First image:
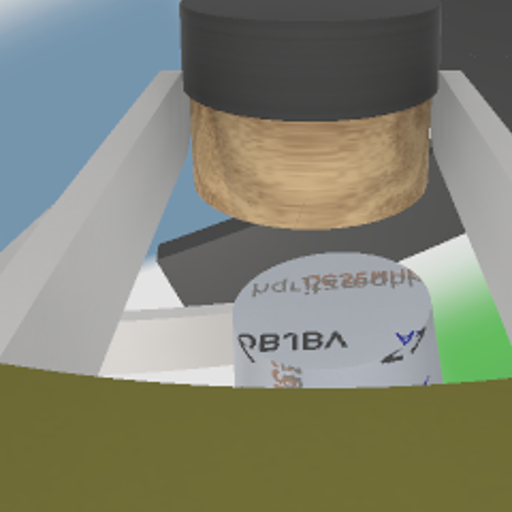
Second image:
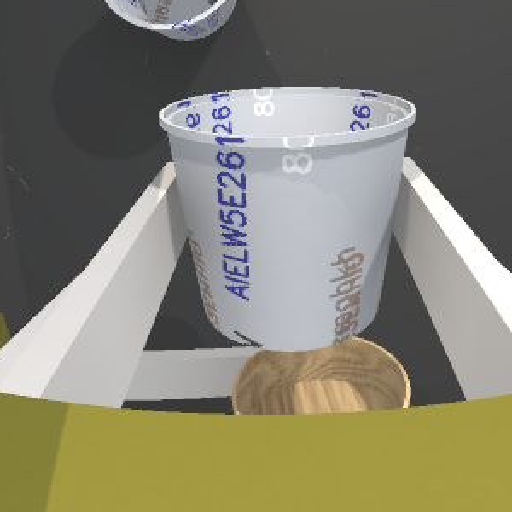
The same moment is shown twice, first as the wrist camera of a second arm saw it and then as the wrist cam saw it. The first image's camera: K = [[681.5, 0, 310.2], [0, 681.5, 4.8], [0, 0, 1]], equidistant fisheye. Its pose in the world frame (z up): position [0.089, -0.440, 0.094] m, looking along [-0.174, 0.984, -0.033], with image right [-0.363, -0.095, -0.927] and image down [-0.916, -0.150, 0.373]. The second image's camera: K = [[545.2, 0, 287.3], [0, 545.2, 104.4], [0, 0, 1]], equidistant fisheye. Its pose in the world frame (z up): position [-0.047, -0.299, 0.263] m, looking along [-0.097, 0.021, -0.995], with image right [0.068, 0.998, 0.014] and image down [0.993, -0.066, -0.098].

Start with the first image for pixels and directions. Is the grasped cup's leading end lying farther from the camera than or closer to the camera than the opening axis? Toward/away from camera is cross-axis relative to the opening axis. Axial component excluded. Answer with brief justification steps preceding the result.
The first image: leading end at (331, 304), opening at (310, 176)
The second image: leading end at (291, 300), opening at (320, 388)
Let g be the gap along the axis, d the offset away from the first image's camera, and s the offset to the right in the first image
s ≈ 5.1 mm
In the first image it looks 32.1 mm out along the axis: 0.92 g - 0.39 d + 0.01 s = 32.1
In the second image it looks -7.2 mm across the axis (right is positive): 0.98 d - 0.17 s = -7.2
Solving: g = 32.1 mm, d = -6.5 mm
=> Closer
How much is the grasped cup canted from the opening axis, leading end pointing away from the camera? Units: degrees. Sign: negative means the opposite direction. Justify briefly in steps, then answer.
Leading end at (331, 304)
20 mm back along its center line: (336, 363)
If it were straight, that would be at (330, 366)
The difference has a component of 2.3 px farther from the camera
At about 2.32 px/mm, that's 2.3 / 2.32 = 1.0 mm
Its tail end leans asin(1.0 / 20) = 3° that way, so its leading end points closer to the camera
=> -3
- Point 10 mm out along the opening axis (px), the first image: (310, 214)
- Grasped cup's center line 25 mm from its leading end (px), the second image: (289, 220)
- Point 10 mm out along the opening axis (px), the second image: (319, 365)
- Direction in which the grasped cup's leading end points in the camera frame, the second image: [0.02, 0.98, 0.18]
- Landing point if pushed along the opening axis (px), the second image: (297, 380)
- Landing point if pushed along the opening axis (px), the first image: (332, 187)
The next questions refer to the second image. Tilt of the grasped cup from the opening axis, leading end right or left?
Left
